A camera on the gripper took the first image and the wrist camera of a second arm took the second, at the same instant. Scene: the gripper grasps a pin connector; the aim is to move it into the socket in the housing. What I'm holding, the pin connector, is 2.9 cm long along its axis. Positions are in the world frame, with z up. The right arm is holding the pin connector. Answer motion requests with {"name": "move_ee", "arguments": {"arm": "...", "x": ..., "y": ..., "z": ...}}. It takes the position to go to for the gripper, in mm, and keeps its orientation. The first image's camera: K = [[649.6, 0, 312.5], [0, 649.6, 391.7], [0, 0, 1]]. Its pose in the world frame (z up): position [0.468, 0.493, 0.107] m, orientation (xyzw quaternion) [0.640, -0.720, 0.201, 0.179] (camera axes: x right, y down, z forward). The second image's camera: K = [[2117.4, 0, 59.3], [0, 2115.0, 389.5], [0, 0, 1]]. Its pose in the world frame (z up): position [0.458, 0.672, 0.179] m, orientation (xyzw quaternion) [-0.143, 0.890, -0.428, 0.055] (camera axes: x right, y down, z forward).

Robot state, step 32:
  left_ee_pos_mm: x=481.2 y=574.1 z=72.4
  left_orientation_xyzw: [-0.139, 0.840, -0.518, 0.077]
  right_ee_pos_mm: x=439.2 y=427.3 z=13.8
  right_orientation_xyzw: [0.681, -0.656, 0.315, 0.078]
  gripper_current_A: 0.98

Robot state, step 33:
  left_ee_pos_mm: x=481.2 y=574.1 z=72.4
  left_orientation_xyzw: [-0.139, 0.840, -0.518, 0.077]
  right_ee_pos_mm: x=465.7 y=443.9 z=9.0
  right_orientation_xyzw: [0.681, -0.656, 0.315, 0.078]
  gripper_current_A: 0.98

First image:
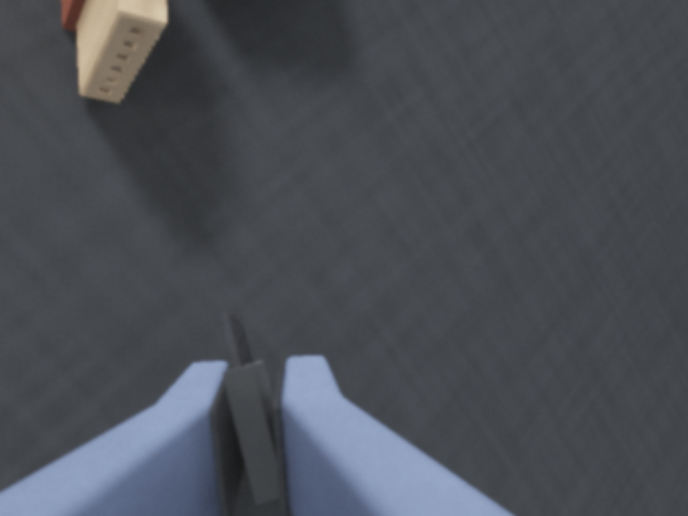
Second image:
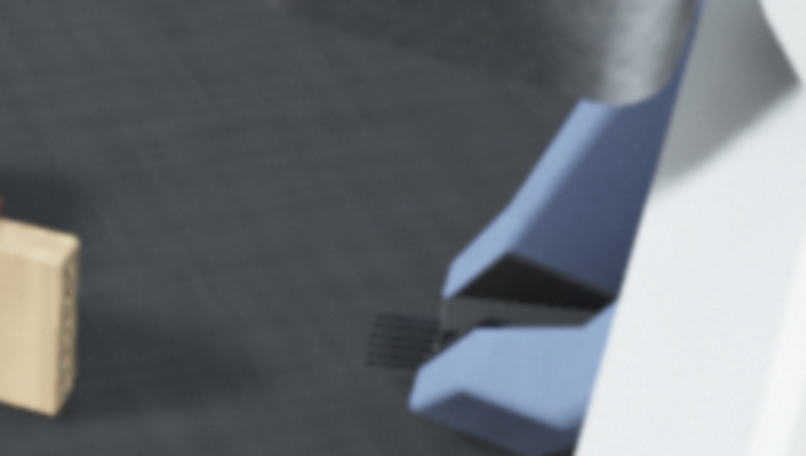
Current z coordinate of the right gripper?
9.0 mm

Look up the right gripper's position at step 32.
x=439.2 y=427.3 z=13.8

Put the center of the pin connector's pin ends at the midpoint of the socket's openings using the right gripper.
{"name": "move_ee", "arguments": {"arm": "right", "x": 502.8, "y": 457.9, "z": 10.8}}

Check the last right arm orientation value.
[0.681, -0.656, 0.315, 0.078]
